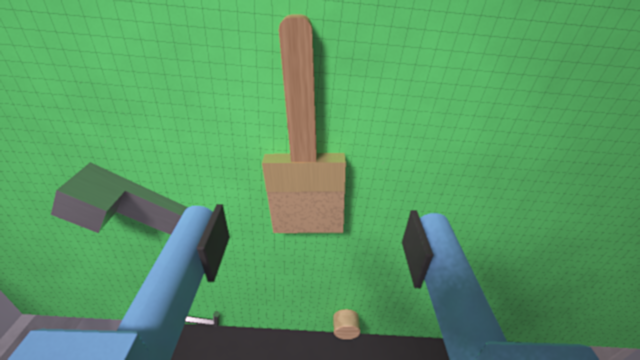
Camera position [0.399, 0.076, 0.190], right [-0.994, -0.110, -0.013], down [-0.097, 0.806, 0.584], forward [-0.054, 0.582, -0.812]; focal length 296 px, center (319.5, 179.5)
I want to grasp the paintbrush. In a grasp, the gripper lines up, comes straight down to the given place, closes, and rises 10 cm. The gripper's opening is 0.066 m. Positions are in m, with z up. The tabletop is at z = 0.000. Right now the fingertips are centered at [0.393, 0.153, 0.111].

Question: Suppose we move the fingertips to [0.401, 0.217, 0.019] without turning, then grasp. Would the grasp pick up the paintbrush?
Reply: No
